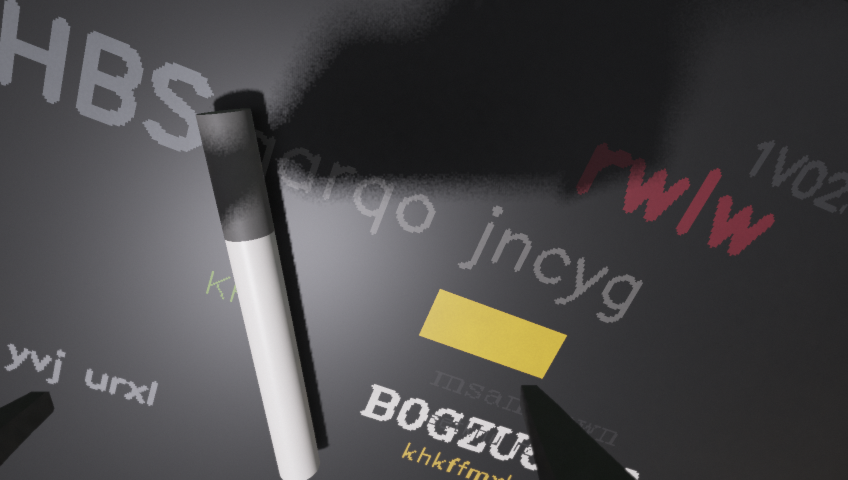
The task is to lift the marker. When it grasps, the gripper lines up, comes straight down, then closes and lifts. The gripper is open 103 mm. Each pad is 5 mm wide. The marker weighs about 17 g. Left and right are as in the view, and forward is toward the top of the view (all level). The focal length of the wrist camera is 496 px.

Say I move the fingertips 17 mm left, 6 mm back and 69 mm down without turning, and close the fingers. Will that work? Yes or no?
Yes

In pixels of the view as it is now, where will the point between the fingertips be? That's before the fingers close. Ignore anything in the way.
(289, 287)

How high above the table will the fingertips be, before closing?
6 mm

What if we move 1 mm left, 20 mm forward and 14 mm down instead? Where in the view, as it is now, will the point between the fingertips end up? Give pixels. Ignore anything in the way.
(287, 286)
